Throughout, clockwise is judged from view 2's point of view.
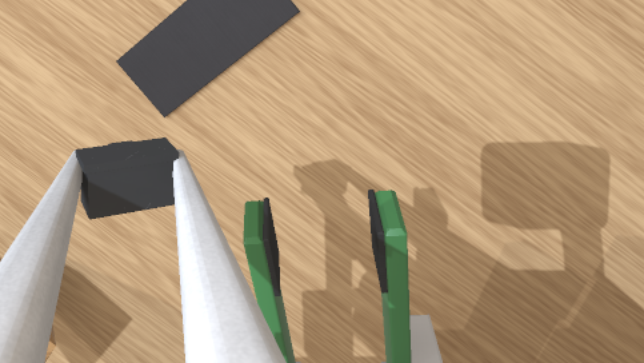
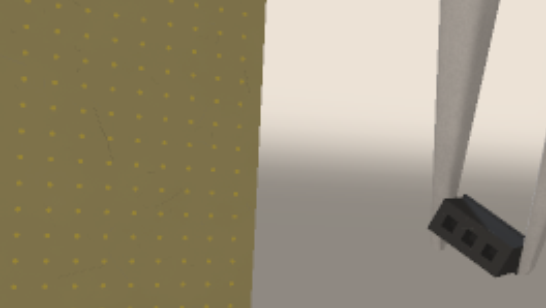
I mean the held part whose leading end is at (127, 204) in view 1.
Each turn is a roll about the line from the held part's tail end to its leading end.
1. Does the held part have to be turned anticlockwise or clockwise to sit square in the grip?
Anticlockwise
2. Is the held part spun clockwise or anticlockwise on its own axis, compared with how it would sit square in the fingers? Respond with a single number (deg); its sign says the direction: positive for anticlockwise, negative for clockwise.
-19
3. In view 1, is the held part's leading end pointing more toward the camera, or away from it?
Away
